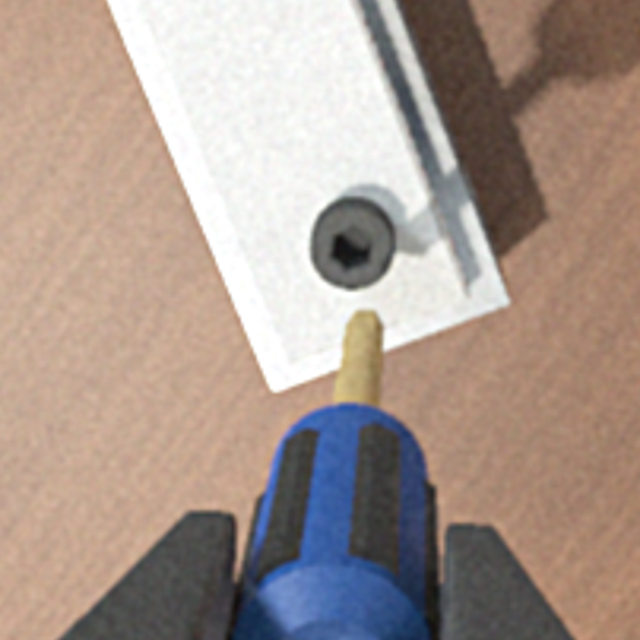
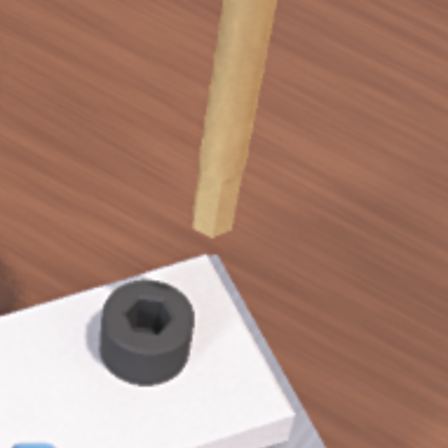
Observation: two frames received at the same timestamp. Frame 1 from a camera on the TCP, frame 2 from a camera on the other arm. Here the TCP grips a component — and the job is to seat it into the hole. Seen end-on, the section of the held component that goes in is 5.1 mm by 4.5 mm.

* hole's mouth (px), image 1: (351, 249)
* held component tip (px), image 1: (364, 325)
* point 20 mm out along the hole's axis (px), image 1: (346, 287)
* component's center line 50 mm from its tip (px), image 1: (351, 462)
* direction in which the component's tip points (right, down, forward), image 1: [0.02, -0.25, 0.97]
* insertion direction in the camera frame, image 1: [0.02, -0.25, 0.97]
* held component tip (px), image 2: (211, 222)
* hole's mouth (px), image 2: (148, 314)
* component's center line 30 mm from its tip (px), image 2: (246, 21)
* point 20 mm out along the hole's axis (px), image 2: (161, 205)
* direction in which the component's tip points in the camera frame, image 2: [0.01, 0.50, 0.87]
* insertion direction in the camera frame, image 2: [0.01, 0.50, 0.86]
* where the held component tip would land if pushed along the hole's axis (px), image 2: (198, 301)
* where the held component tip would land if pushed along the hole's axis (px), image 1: (367, 295)

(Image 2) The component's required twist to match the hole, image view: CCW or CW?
CCW

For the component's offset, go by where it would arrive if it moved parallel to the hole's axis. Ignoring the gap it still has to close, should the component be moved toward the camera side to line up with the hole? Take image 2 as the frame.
Yes

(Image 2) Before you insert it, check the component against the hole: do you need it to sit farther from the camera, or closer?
Closer

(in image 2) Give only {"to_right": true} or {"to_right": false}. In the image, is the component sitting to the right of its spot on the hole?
{"to_right": true}

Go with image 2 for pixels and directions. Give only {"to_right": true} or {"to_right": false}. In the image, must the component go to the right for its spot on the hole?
{"to_right": false}

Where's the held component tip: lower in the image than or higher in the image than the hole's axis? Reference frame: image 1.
lower
